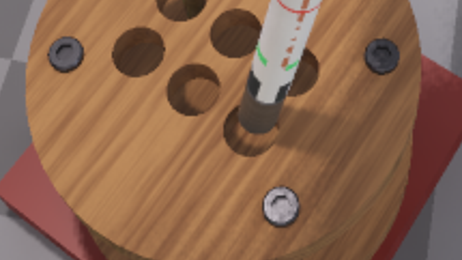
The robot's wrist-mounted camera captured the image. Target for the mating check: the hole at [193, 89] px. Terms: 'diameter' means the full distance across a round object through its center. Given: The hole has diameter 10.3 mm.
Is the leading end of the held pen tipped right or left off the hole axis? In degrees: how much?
Left, 12 degrees
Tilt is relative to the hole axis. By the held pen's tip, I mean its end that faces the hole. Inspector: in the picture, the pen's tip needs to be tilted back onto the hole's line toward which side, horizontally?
Right
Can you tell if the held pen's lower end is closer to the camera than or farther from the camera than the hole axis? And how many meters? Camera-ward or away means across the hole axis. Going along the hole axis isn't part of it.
Closer, 0.0093 m
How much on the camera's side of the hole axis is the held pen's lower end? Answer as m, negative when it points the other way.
+0.0093
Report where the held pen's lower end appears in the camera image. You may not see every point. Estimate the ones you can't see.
[257, 117]
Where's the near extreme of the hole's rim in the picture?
[199, 114]
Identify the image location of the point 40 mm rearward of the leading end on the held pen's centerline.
[291, 15]
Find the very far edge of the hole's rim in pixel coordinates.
[187, 64]
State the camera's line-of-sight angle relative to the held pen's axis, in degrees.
24 degrees
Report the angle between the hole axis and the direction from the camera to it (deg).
22 degrees
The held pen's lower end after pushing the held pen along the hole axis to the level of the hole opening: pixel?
[257, 119]
